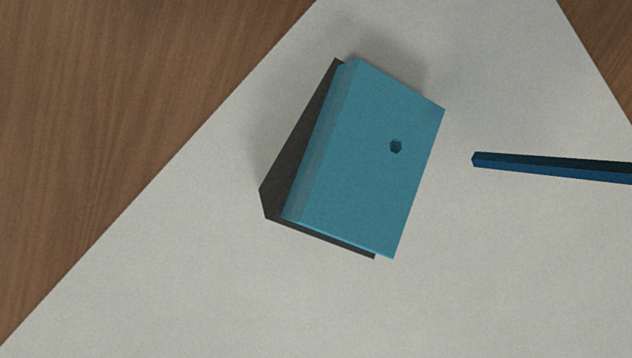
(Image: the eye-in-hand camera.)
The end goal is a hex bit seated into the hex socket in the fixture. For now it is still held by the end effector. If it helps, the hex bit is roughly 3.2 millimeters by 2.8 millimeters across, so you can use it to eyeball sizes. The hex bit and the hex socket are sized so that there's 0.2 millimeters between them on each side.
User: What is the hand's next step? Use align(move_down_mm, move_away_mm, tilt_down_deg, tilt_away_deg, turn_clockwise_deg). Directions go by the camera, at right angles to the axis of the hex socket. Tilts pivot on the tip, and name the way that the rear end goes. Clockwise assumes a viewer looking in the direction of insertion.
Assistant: align(-2.8, 1.2, -3, 2, 21)
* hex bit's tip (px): (477,159)
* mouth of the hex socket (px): (395,146)
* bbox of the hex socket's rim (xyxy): [389, 138, 401, 153]
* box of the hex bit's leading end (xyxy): [470, 151, 484, 167]
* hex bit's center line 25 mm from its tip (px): (611,171)
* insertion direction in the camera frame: [-0.42, -0.05, 0.90]
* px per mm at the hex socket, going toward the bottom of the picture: 4.4
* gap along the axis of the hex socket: 27 mm
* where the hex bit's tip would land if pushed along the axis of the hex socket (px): (391,158)
